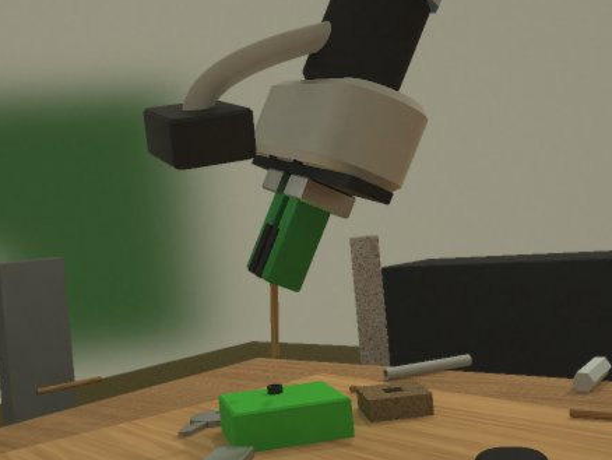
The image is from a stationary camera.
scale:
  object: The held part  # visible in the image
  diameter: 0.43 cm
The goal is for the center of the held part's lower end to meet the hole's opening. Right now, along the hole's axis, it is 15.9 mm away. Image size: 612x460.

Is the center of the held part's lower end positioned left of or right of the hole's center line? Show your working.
Tip at (275, 356), hole at (274, 385)
Gap along the axis ≈ 15.9 mm
Pushed straight in, it lands at (278, 385)
Its miss has a component of 3.4 px right
Scale that way ≈ 1.86 px/mm
Offset = 3.4 / 1.86 = 1.8 mm
Final answer: Right

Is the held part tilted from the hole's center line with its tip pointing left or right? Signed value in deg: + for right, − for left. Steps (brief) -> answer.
Tip at (275, 356)
30 mm back along its center line: (274, 301)
If it were straight, that would be at (270, 300)
The difference has a component of 4.0 px right
At about 1.88 px/mm, that's 4.0 / 1.88 = 2.1 mm
Its tail end leans asin(2.1 / 30) = 4° that way, so its tip points left
Final answer: -4

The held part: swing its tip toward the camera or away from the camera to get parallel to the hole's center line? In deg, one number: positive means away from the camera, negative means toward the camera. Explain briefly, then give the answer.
If it were straight, the held part would be seen about 80° from end-on
It's seen about 70° from end-on
Its tail end leans 80 - 70 = 10° toward the camera, so its tip points away from the camera
Final answer: -10

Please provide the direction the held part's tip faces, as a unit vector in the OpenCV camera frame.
[0.02, 0.98, 0.18]

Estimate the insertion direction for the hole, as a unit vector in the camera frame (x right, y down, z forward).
[0.09, 1.00, 0.01]

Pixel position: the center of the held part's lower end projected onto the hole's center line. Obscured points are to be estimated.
(271, 355)

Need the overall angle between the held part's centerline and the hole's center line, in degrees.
11 deg
